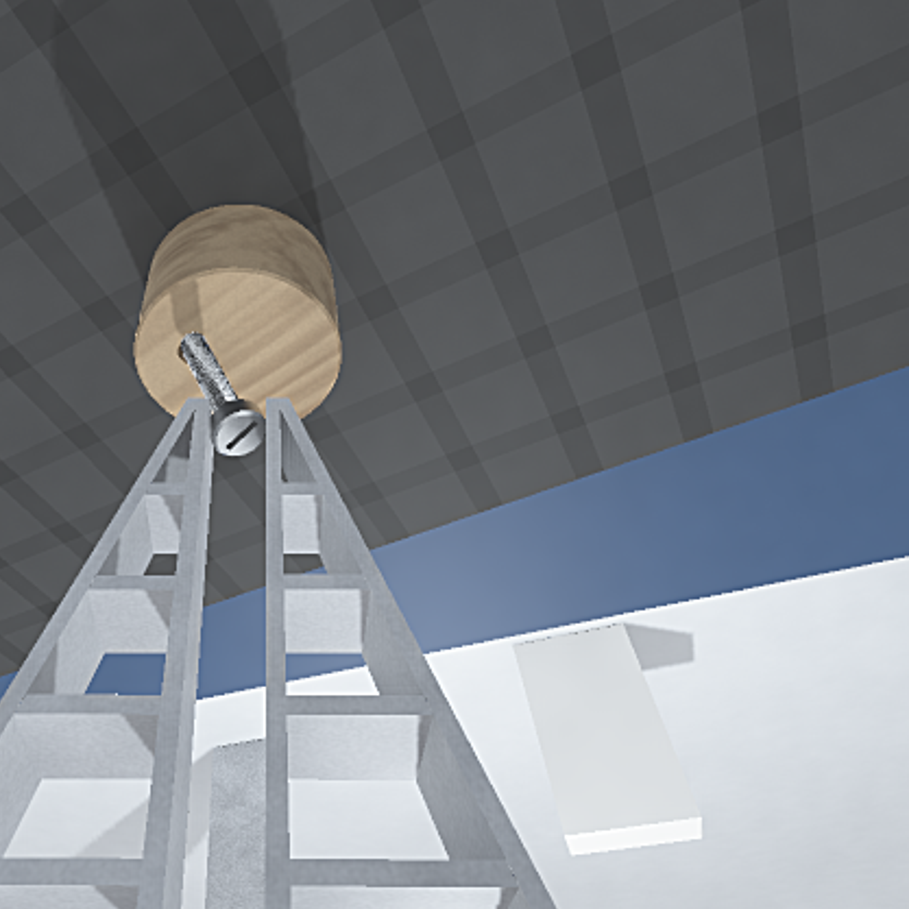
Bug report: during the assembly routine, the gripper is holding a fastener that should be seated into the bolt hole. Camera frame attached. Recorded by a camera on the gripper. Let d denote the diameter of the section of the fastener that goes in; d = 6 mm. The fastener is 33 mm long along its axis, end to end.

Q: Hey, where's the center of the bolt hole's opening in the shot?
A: [192, 352]
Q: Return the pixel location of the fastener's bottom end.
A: [192, 342]
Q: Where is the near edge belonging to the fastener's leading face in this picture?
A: [193, 331]
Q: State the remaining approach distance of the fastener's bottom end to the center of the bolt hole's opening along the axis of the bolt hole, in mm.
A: 1.1 mm
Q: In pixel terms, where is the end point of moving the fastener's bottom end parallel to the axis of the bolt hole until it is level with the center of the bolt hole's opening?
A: [192, 339]
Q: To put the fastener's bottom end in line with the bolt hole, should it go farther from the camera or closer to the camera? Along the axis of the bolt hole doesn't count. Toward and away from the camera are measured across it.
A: farther
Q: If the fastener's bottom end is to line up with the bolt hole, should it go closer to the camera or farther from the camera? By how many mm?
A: 3.5 mm farther
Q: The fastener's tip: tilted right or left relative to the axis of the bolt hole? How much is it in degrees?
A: 20° left
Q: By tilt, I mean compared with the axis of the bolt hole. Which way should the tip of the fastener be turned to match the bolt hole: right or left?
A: Right
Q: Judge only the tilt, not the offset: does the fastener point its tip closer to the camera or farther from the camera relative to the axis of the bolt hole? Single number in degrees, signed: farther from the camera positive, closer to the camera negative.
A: +4
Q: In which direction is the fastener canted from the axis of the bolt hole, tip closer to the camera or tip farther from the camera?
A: farther
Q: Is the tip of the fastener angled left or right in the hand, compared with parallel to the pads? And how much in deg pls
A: 21° left
